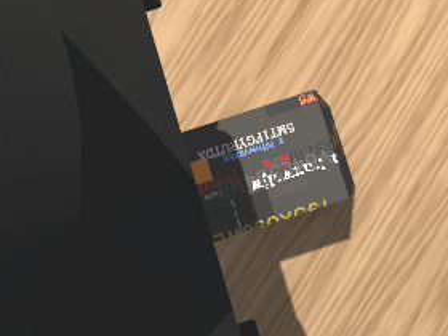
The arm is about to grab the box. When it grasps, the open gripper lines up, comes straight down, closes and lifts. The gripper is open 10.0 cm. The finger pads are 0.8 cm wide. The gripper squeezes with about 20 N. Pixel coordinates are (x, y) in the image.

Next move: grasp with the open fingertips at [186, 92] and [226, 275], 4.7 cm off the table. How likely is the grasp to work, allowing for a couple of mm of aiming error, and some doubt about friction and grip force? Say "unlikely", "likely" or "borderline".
likely
